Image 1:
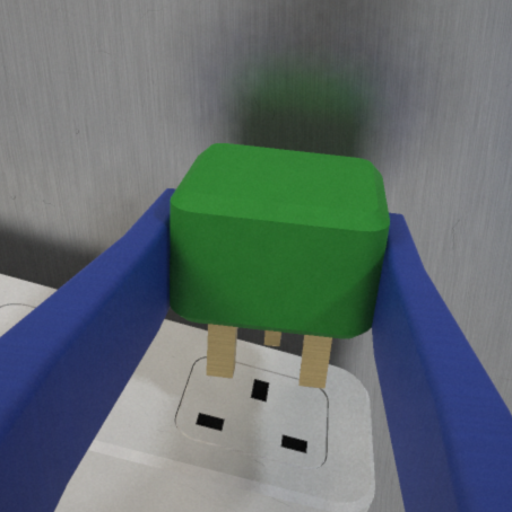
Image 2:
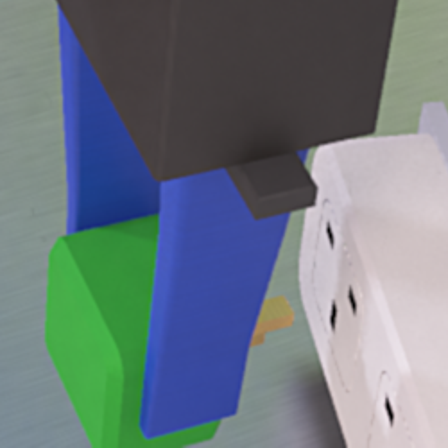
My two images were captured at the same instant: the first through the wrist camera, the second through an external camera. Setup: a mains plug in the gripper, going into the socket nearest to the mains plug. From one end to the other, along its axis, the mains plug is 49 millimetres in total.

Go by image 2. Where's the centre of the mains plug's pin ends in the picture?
(266, 304)
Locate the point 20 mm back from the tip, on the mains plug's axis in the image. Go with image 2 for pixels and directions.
(189, 324)
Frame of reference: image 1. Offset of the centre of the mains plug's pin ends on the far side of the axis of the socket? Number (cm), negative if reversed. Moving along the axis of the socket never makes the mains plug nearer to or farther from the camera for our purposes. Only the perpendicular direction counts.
0.0
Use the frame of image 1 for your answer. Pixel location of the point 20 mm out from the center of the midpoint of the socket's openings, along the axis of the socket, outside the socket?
(277, 348)
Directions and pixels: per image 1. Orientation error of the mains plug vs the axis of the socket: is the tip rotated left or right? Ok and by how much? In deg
11° right
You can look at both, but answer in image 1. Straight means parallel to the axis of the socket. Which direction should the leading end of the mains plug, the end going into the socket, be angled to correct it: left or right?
left
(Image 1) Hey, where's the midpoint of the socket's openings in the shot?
(257, 408)
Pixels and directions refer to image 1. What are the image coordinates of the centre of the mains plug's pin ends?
(270, 354)
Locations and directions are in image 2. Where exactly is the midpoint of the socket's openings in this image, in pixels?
(336, 294)
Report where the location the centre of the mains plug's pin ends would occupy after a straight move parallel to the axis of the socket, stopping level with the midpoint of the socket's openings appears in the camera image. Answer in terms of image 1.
(252, 407)
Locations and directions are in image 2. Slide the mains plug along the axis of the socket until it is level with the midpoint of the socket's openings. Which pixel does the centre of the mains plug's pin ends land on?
(338, 297)
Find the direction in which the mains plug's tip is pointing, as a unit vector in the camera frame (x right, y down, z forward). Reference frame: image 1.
[-0.10, 0.89, 0.44]
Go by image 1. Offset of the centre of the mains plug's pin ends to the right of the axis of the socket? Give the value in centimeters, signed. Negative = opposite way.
-0.1
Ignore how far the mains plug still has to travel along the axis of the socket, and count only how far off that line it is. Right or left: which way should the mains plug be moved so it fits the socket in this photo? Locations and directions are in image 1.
right
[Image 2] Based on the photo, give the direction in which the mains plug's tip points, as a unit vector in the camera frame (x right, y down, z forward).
[0.91, -0.18, 0.38]
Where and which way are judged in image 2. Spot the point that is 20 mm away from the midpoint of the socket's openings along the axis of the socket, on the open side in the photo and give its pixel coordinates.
(256, 302)
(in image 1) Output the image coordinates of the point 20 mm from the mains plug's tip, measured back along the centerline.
(276, 286)
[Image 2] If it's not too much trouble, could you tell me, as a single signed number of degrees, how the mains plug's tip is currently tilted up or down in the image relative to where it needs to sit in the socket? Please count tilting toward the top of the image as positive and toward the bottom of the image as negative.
+8°
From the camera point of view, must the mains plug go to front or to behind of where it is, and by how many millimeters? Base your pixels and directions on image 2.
To behind, 1 mm
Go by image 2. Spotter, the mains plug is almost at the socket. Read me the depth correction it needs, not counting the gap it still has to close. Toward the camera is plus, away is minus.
-1 mm
